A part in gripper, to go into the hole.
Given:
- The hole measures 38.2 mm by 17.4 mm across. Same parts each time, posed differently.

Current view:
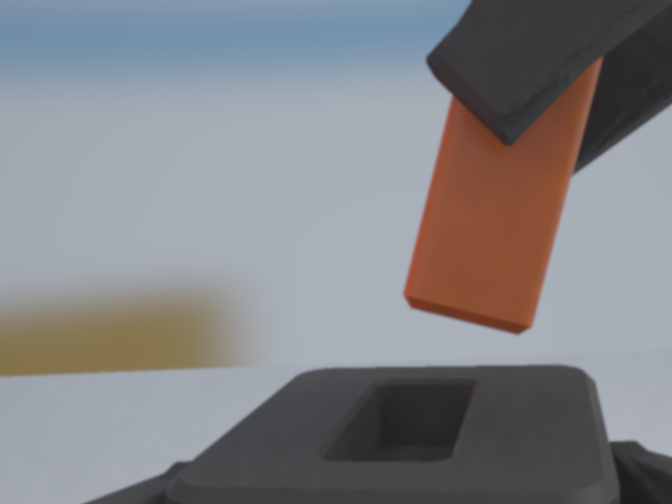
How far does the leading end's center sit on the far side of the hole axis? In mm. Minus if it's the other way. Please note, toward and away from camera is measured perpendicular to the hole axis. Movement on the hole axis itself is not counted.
-2
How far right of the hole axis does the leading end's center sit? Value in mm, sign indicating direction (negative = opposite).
8
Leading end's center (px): [457, 317]
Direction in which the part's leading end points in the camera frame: [-0.24, 0.97, 0.06]

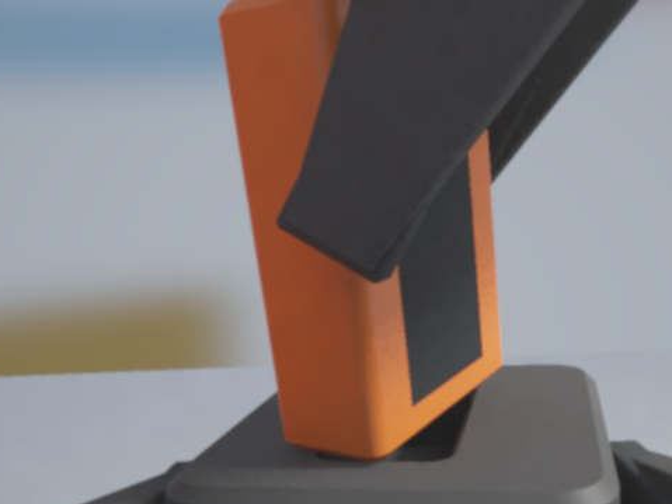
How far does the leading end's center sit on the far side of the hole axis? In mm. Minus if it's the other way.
-2
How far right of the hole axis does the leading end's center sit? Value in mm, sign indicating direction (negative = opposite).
0
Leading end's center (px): [404, 405]
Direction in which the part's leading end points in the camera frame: [0.10, 0.95, 0.29]

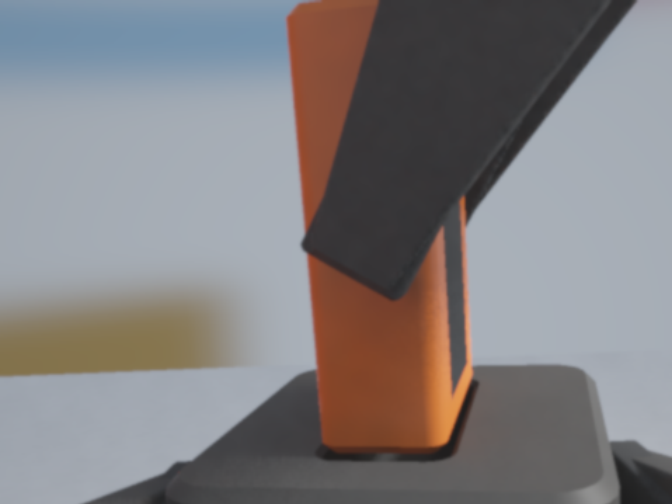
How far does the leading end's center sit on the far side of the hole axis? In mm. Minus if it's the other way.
0
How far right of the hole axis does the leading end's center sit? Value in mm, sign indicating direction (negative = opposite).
0
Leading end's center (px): [407, 412]
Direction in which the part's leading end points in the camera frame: [0.06, 0.98, 0.20]

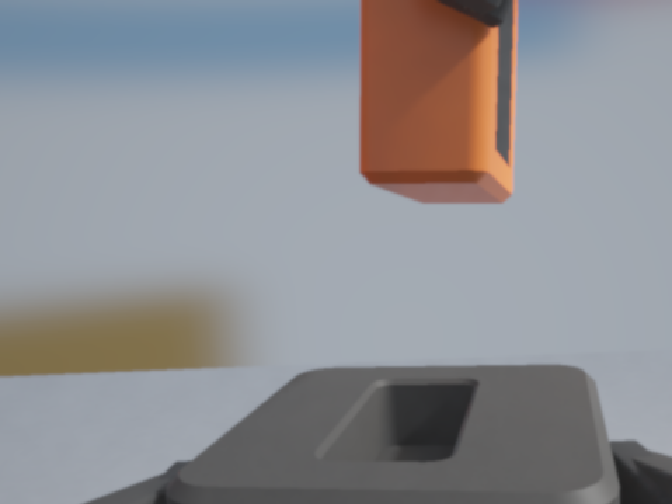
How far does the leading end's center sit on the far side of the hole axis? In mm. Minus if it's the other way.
3
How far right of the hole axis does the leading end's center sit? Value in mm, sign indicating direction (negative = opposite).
8
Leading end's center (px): [445, 195]
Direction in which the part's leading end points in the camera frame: [-0.01, 0.99, 0.11]

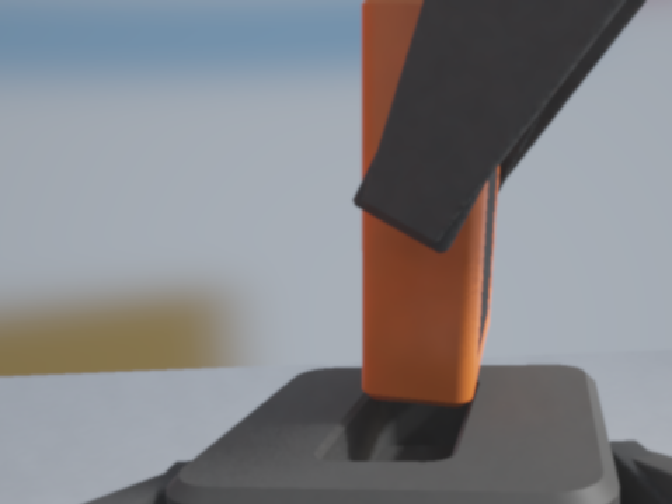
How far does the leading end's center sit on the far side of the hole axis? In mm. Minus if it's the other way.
14
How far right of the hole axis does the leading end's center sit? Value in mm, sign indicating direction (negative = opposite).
5
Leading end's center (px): [432, 358]
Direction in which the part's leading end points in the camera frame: [-0.02, 0.93, 0.37]

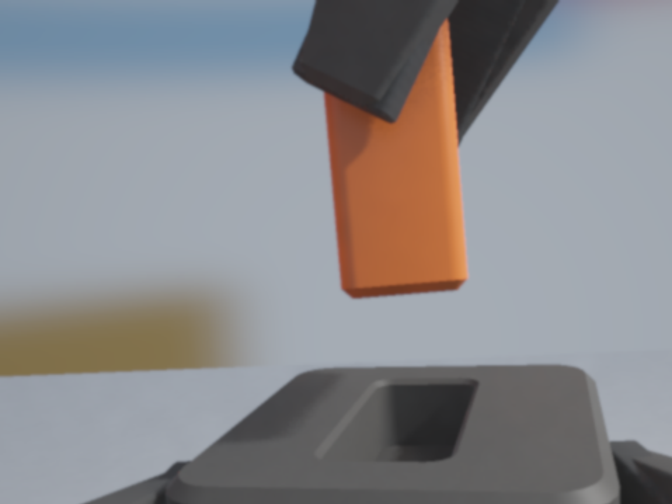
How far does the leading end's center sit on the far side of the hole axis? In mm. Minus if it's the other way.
4
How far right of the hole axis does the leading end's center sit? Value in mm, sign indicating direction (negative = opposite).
1
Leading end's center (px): [404, 293]
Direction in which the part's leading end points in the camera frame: [0.08, 0.99, 0.07]

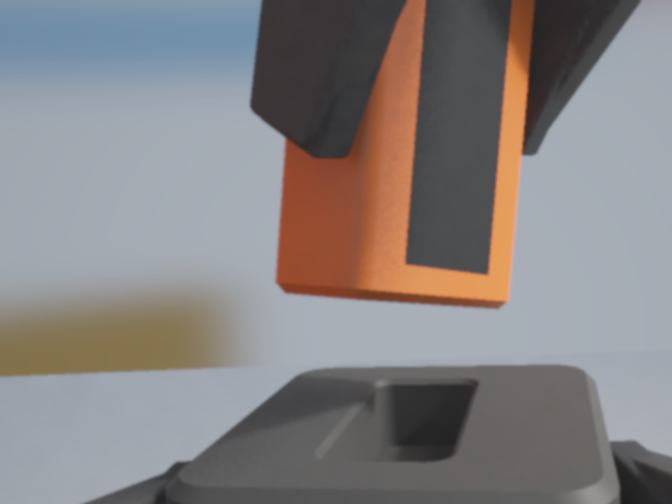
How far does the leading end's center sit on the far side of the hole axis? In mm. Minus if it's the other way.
0
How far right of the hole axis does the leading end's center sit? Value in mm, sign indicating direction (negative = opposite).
0
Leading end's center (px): [400, 302]
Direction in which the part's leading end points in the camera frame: [-0.08, 1.00, 0.06]

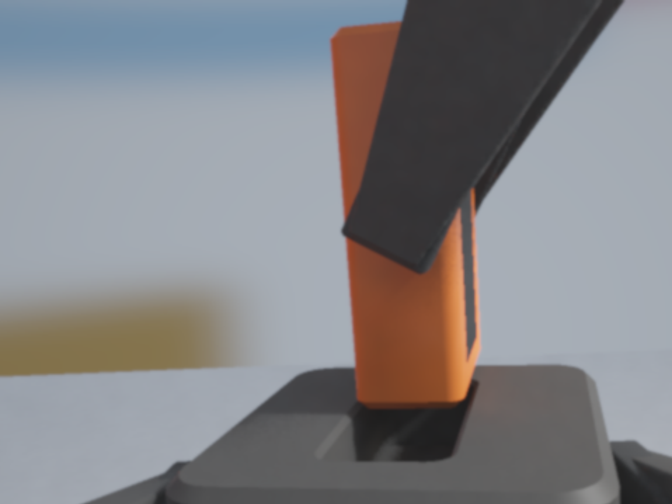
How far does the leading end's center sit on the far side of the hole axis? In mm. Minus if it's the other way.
18
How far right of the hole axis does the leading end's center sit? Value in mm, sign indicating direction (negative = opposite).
3
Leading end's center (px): [426, 378]
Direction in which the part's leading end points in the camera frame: [0.06, 0.98, 0.20]
